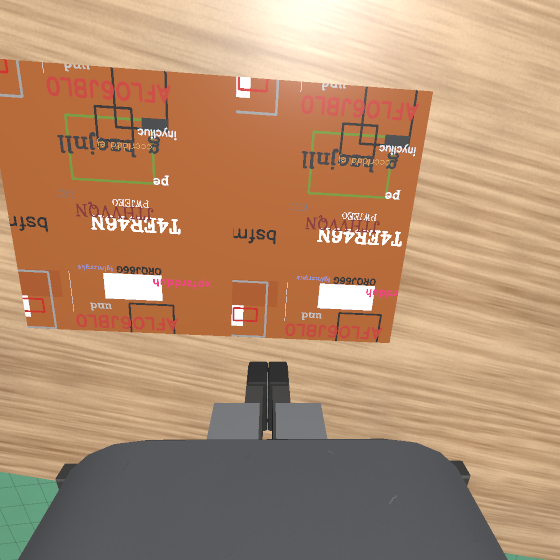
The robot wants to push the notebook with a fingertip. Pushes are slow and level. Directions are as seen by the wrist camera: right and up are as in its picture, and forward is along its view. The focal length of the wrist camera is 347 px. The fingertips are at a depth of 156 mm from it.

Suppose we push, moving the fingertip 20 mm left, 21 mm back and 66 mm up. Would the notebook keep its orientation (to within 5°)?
Yes.

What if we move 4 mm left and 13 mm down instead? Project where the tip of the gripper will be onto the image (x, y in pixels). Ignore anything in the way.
(259, 413)
